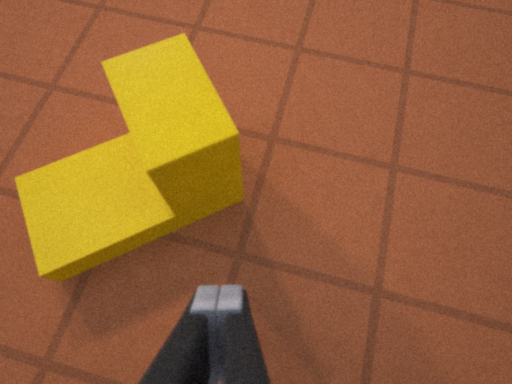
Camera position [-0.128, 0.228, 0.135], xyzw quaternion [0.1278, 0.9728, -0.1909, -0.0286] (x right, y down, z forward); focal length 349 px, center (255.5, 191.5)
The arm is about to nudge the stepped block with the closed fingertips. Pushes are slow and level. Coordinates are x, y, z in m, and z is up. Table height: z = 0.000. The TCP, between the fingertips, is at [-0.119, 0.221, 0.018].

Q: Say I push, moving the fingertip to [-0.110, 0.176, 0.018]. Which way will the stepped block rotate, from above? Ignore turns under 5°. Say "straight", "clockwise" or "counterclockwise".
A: straight

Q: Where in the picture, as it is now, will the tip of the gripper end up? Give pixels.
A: [169, 198]

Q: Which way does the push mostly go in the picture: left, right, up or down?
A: up

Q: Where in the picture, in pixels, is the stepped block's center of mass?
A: [154, 162]

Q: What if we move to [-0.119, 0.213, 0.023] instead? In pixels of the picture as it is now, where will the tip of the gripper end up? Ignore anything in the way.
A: [214, 292]
